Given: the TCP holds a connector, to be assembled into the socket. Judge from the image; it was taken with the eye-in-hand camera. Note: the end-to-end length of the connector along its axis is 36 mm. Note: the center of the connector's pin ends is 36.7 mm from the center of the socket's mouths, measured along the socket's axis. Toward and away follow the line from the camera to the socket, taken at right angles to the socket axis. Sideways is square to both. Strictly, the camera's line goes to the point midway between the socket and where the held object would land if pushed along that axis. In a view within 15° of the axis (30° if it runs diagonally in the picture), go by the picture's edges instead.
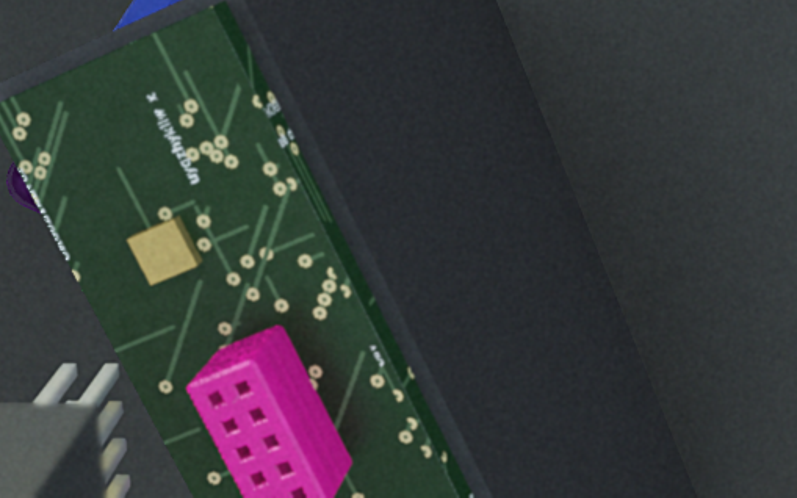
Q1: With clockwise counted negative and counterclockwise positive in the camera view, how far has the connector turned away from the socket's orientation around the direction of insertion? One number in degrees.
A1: -25°

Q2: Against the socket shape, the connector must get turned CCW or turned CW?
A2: CCW

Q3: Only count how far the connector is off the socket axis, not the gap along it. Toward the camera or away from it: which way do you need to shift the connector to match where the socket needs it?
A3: Away

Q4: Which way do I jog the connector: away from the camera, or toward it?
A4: away

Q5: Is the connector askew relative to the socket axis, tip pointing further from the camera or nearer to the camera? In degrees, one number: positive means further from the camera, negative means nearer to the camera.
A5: 0

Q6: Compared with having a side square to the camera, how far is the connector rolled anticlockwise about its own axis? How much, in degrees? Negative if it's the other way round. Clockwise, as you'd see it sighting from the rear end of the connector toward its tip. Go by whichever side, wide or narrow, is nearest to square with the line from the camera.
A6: 34

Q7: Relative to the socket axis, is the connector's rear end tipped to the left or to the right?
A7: right

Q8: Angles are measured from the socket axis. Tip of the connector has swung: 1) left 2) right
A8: 1

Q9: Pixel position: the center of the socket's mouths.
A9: [257, 448]

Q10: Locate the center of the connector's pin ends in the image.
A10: [99, 443]

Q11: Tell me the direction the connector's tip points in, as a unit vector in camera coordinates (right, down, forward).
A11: [0.01, -0.28, 0.96]

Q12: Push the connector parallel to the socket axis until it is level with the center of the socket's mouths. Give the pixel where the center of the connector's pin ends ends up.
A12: [249, 280]
